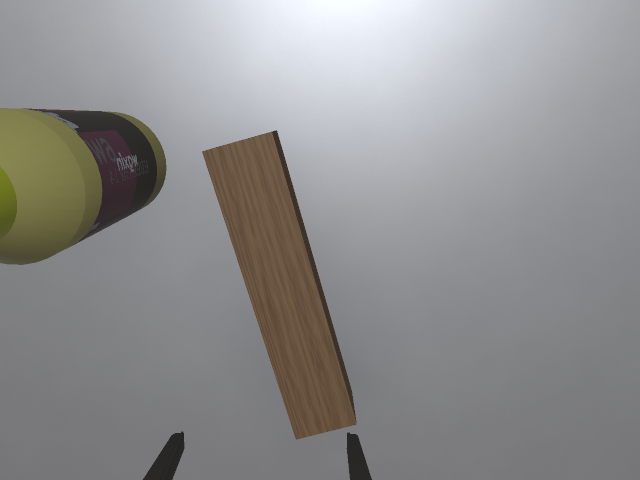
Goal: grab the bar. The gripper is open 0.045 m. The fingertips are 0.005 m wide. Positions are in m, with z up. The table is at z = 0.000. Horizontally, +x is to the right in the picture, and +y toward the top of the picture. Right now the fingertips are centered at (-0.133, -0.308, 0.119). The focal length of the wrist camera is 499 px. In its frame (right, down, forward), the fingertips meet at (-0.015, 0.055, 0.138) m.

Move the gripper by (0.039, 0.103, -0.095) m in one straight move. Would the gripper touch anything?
No.

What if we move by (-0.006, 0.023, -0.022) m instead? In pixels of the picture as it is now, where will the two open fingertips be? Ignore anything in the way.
(178, 330) and (324, 331)

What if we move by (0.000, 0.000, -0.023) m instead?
(202, 395) and (342, 396)

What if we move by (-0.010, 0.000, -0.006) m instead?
(155, 426) and (311, 427)
